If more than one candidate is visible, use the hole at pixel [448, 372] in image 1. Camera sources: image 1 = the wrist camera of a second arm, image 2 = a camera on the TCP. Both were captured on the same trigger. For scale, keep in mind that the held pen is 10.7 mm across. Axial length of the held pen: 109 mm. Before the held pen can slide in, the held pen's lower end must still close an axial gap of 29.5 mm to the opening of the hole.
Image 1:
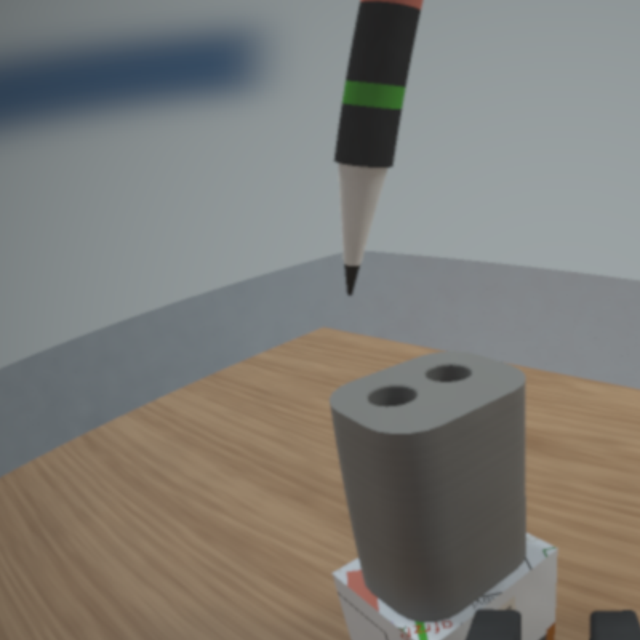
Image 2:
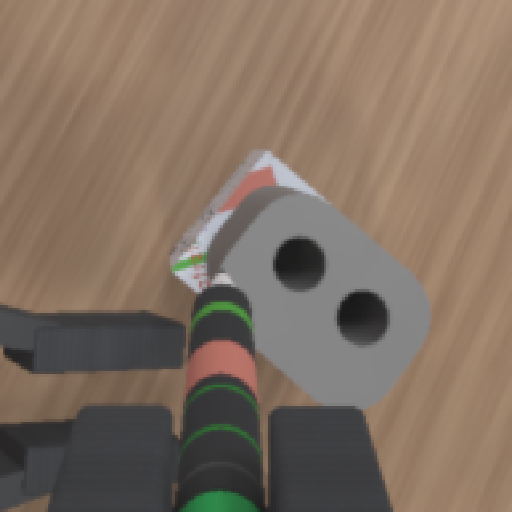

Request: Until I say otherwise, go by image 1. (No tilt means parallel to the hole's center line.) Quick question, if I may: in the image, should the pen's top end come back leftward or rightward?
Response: It should come back 9° leftward.

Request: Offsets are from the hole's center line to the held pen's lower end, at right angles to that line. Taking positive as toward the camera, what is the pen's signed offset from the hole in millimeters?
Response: +29.5 mm

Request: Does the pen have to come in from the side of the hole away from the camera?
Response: No

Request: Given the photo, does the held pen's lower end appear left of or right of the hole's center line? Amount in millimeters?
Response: left, 20.5 mm

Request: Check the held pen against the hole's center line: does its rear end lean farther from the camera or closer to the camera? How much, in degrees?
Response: closer, 6 deg

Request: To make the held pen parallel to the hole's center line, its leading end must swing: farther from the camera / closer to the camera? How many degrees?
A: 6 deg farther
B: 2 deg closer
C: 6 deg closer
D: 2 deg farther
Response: C
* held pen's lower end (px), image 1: [349, 294]
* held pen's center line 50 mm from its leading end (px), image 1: [387, 22]
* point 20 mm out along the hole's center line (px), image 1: [445, 296]
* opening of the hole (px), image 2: [362, 318]
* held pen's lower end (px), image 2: [222, 271]
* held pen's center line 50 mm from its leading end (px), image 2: [221, 368]
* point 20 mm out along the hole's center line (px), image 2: [380, 332]
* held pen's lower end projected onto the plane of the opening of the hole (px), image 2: [214, 256]
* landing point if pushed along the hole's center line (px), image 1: [365, 433]

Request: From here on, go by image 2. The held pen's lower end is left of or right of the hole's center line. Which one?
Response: left

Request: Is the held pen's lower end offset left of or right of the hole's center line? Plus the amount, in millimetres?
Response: left, 33.4 mm

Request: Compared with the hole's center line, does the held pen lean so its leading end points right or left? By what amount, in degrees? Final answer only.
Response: right, 3 deg

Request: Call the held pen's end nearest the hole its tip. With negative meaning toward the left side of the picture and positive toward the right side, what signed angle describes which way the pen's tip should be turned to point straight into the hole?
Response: -3°
